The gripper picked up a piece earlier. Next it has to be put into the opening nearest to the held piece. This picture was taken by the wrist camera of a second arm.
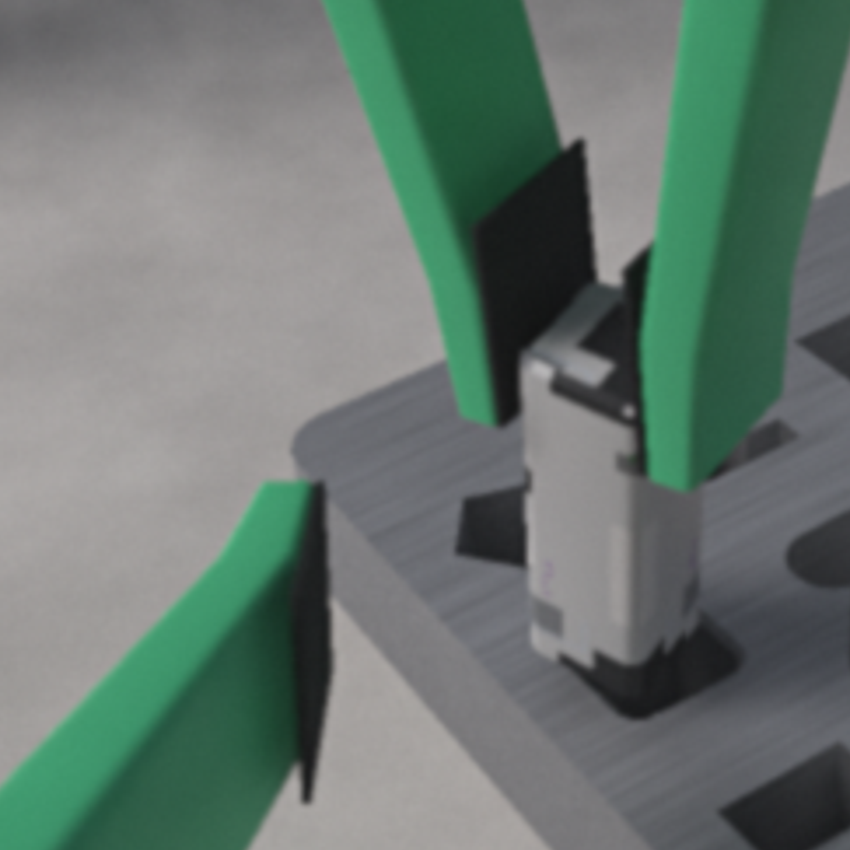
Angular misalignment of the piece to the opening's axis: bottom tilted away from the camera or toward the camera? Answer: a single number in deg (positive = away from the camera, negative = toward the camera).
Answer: 9.2
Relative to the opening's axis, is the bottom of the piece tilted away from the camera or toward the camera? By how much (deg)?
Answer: Away, 9.2 degrees
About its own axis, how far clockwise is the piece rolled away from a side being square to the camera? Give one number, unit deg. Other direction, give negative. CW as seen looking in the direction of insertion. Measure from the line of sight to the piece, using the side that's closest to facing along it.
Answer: 31.8
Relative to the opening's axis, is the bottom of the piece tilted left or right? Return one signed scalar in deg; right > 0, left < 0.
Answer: -3.9
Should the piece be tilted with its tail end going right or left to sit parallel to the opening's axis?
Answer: Left
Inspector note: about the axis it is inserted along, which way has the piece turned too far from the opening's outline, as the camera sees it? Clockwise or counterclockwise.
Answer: counterclockwise
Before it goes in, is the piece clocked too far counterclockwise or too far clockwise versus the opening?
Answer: counterclockwise
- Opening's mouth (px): (650, 651)
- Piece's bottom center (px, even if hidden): (615, 634)
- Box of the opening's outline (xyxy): [555, 586, 747, 721]
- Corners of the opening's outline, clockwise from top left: (555, 643), (667, 586), (747, 660), (632, 721)
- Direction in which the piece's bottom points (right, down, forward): [0.04, 0.70, 0.71]
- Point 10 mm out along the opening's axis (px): (645, 591)
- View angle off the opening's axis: 46.4 degrees
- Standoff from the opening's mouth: 0.003 m
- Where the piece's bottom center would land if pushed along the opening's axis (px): (617, 653)
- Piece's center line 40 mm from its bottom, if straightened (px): (588, 370)
